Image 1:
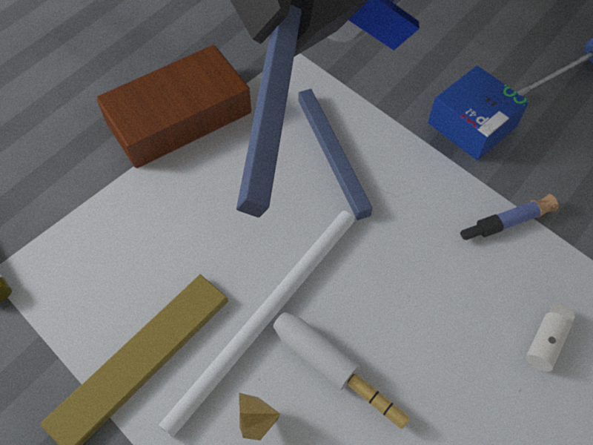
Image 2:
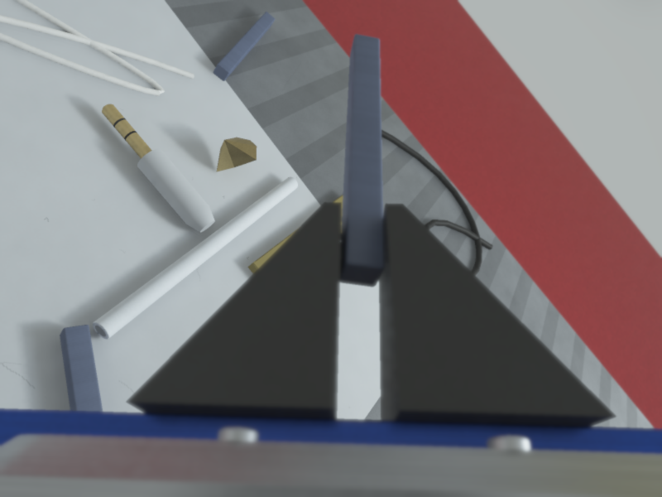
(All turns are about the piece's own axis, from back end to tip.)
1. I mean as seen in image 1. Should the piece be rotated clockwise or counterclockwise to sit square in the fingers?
clockwise

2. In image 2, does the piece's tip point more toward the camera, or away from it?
away

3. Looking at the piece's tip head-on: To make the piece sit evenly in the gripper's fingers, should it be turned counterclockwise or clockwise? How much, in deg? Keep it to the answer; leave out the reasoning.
clockwise, 10°

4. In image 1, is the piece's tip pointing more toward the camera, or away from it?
toward

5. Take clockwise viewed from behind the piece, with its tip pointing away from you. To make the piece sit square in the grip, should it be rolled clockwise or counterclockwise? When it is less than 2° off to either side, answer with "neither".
counterclockwise

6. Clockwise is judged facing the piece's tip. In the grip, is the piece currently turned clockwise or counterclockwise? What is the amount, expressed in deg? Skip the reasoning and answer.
counterclockwise, 10°
